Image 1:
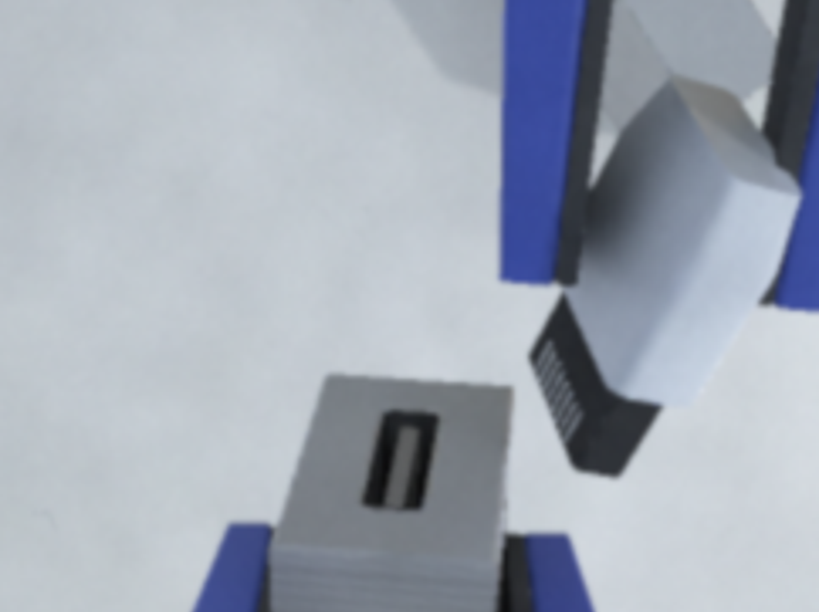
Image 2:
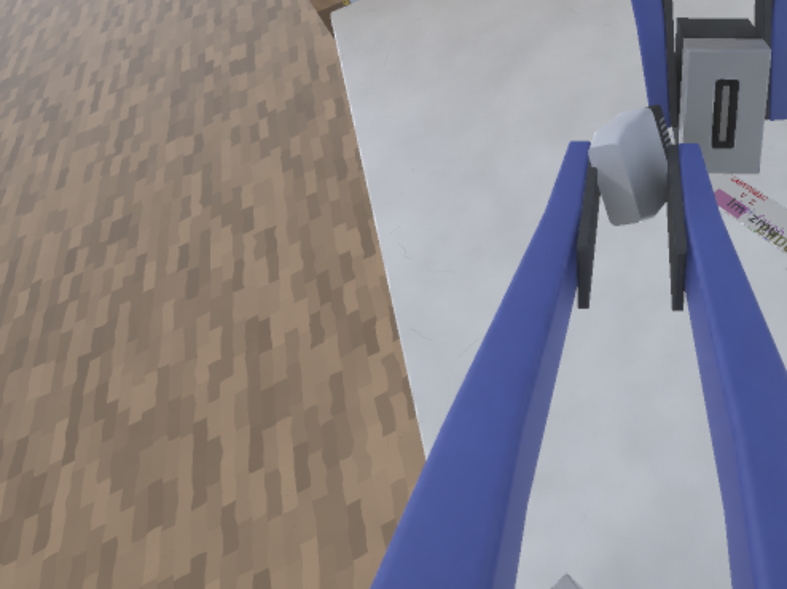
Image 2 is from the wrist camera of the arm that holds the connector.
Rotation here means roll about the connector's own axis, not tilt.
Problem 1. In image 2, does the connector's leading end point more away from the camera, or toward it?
Away

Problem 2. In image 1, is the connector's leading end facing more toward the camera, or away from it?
Away

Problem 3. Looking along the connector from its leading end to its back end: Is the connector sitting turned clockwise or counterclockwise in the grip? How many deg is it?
19° clockwise
